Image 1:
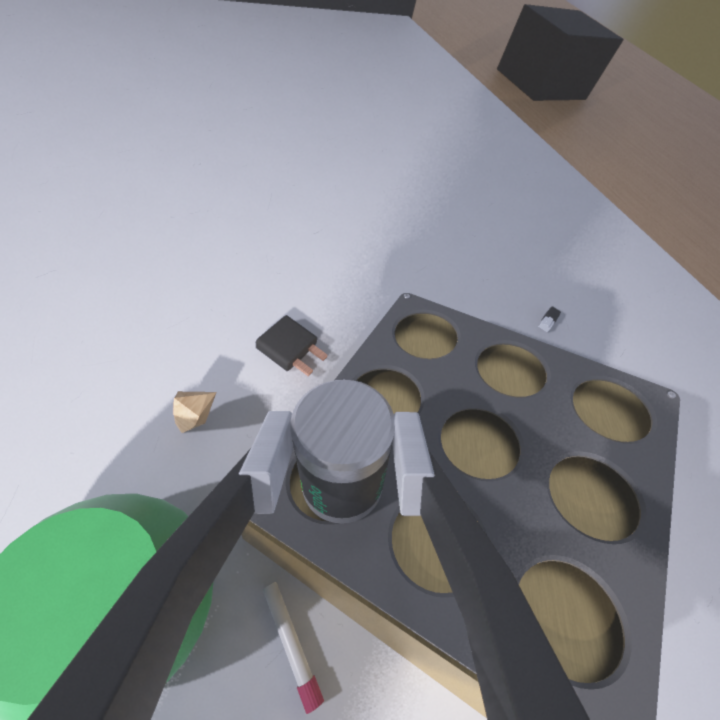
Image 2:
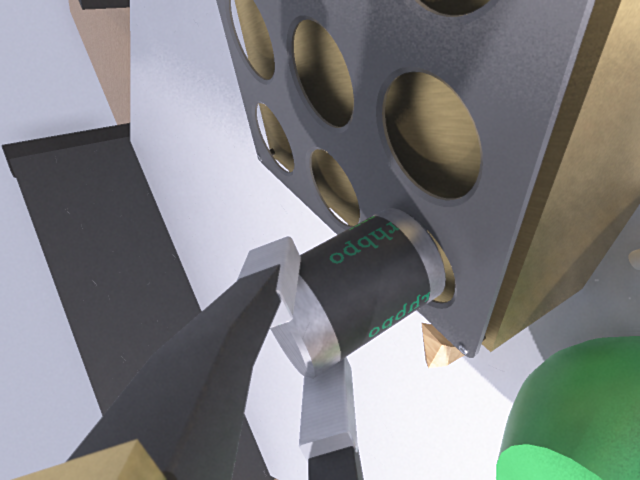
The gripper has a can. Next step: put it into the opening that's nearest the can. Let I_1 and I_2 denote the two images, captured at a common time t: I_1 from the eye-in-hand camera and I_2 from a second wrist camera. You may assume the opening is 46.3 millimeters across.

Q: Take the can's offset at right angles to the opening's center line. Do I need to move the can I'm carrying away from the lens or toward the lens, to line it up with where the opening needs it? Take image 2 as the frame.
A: I need to move it away from the lens.
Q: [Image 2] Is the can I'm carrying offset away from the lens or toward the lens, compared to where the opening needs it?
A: It's offset toward the lens.
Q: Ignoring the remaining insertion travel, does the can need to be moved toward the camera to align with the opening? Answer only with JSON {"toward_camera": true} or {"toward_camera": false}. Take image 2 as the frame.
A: {"toward_camera": false}
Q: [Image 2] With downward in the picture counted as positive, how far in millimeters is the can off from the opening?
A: -3.8 mm
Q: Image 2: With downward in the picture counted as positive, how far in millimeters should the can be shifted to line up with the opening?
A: +3.8 mm
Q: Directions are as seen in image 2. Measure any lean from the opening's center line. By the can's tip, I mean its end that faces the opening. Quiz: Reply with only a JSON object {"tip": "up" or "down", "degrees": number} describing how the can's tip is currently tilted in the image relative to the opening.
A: {"tip": "down", "degrees": 2}
